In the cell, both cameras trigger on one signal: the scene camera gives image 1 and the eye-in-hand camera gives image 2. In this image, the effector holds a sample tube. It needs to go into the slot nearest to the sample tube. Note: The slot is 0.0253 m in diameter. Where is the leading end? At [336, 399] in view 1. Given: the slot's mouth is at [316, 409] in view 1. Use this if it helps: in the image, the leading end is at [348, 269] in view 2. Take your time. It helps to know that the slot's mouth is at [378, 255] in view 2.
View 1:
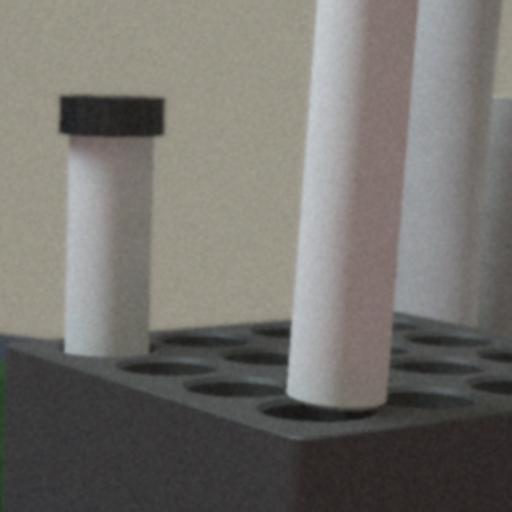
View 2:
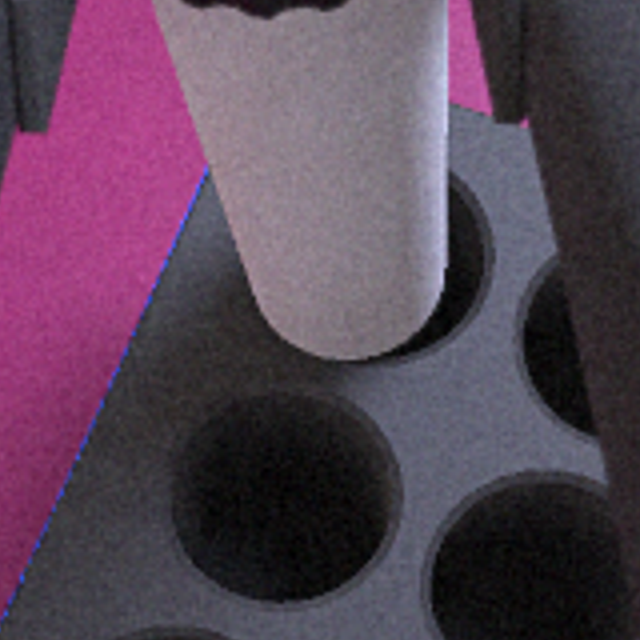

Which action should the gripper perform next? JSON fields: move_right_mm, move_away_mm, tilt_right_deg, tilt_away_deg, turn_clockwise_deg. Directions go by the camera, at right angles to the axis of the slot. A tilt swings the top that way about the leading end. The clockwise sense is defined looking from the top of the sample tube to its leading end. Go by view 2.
{"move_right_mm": 3.4, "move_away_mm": 2.7, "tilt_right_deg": 3, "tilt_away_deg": 1, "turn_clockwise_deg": 0}
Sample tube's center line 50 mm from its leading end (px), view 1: [353, 180]
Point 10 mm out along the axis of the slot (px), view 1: [317, 365]
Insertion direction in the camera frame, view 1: [-0.03, 1.00, 0.04]
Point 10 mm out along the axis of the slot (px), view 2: [381, 231]
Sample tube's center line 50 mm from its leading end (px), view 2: [325, 131]
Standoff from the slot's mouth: 2.3 mm
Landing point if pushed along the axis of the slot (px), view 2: [347, 274]
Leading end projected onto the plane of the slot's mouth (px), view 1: [335, 410]
